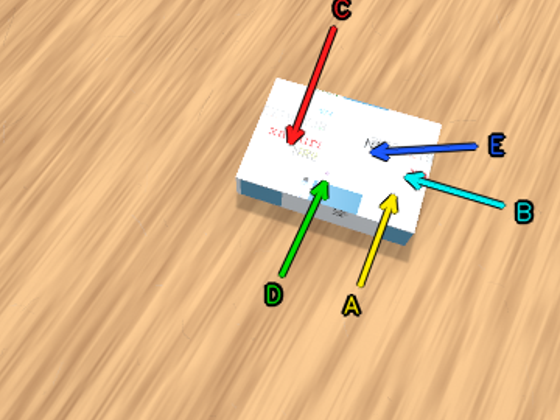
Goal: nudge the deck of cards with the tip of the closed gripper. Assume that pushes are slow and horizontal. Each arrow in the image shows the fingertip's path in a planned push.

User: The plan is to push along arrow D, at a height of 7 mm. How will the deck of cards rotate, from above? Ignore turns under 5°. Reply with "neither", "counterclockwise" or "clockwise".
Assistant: neither
